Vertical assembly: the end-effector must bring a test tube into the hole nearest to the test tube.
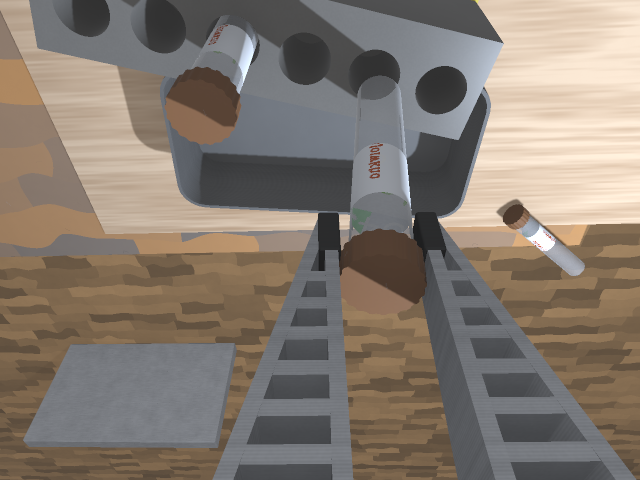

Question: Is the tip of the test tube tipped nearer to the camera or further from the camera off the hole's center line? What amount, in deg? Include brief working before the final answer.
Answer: Tip at x=379, y=95
50 mm back along its center line: x=379, y=161
If it were straight, that would be at x=387, y=162
The difference has a component of 1.4 px nearer to the camera
At about 2.51 px/mm, that's 1.4 / 2.51 = 0.6 mm
Its rear end leans asin(0.6 / 50) = 1° that way, so its tip points further from the camera
So: further, 1 degree

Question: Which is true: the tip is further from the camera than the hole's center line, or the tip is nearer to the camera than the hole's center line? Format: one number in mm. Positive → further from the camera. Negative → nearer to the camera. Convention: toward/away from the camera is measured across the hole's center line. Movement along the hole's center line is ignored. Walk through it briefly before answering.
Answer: Tip at x=379, y=95, hole at x=374, y=75
Gap along the axis ≈ 6.6 mm
Pushed straight in, it lands at x=378, y=88
Its miss has a component of 13.4 px further from the camera
Scale that way ≈ 2.27 px/mm
Offset = 13.4 / 2.27 = 5.9 mm
So: +5.9

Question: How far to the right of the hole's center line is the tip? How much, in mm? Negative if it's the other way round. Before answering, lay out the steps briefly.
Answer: Tip at x=379, y=95, hole at x=374, y=75
Gap along the axis ≈ 6.6 mm
Pushed straight in, it lands at x=378, y=88
Its miss has a component of 2.6 px to the right
Scale that way ≈ 2.42 px/mm
Offset = 2.6 / 2.42 = 1.1 mm
So: +1.1

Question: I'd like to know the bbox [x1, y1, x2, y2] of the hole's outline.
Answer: [348, 49, 400, 99]

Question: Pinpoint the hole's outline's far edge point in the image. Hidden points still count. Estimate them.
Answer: x=376, y=99

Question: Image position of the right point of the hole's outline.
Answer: x=400, y=71

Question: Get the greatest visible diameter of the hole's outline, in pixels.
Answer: 53 px

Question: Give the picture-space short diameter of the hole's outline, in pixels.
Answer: 49 px

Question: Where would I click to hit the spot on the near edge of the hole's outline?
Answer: x=370, y=49

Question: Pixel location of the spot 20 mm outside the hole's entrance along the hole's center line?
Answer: x=376, y=97
